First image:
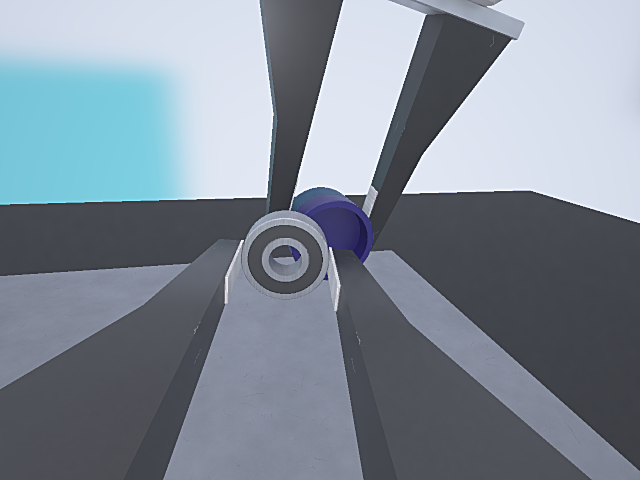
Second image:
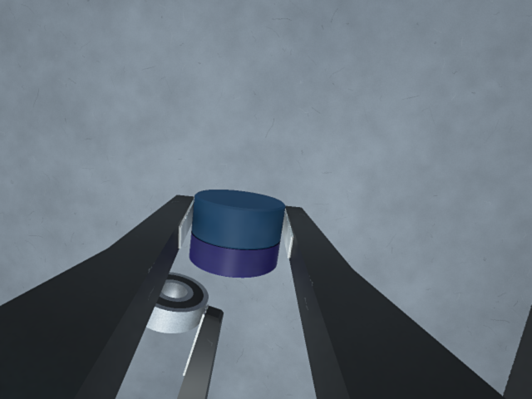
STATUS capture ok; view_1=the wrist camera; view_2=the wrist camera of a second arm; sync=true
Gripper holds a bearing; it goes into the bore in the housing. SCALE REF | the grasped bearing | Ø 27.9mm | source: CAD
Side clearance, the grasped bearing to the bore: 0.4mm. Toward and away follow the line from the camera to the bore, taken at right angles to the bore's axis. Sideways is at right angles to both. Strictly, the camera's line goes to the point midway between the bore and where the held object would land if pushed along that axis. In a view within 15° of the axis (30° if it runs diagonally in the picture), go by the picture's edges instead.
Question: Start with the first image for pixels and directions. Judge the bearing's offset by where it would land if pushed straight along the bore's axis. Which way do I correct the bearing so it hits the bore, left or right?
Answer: right

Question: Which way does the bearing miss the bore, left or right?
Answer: left

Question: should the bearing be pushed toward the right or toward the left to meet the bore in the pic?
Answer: toward the right

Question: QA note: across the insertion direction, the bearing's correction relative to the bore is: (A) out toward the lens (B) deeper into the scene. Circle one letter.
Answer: B

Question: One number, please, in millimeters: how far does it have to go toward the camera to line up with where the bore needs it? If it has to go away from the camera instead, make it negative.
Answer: -14.3 mm

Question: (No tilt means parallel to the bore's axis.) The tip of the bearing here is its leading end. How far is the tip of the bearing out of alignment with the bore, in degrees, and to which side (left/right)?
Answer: 9 degrees, right

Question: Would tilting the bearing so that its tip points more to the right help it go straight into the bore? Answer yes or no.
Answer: no

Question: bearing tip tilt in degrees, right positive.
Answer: 9

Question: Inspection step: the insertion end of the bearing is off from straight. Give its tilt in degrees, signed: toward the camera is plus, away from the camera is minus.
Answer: -7°
